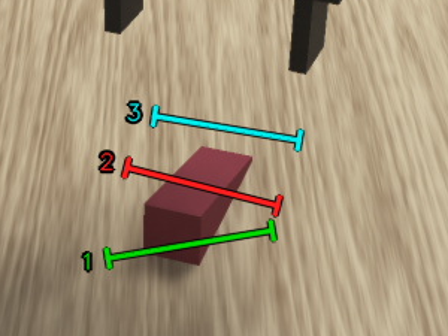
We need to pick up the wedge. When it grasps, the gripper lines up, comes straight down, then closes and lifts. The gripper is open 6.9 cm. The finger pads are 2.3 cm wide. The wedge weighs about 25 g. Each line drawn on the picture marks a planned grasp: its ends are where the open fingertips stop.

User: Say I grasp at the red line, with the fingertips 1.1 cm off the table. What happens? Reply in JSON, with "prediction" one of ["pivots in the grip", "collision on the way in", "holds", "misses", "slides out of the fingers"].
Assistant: {"prediction": "holds"}
